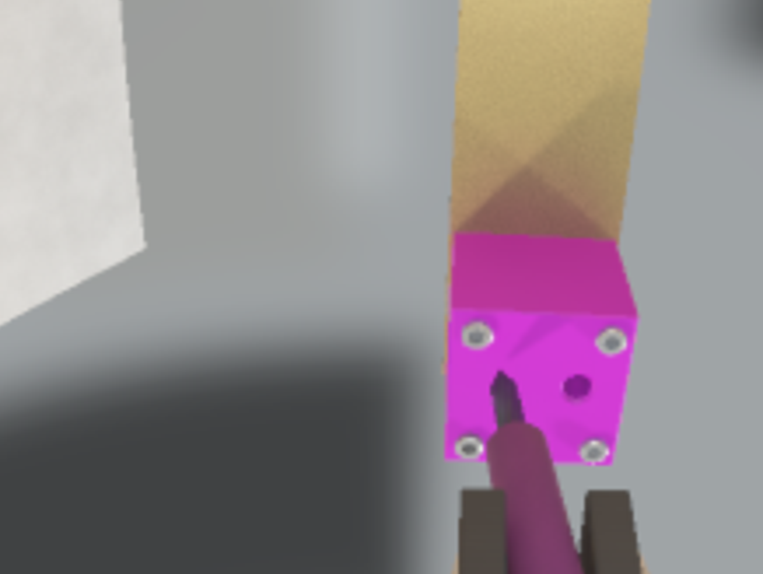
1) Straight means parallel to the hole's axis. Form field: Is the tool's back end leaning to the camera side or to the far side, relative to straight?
The back end leans 7° to the camera side.

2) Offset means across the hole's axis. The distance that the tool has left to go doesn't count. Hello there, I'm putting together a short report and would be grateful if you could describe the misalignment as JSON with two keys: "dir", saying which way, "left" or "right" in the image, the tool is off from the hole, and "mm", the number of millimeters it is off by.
{"dir": "left", "mm": 17}

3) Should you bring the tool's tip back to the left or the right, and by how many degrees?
The right, 5°

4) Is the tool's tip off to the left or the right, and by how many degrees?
The left, 5°

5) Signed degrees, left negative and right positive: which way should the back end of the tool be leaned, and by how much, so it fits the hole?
-5°

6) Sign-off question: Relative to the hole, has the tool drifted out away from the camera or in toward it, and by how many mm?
In toward the camera, 9 mm
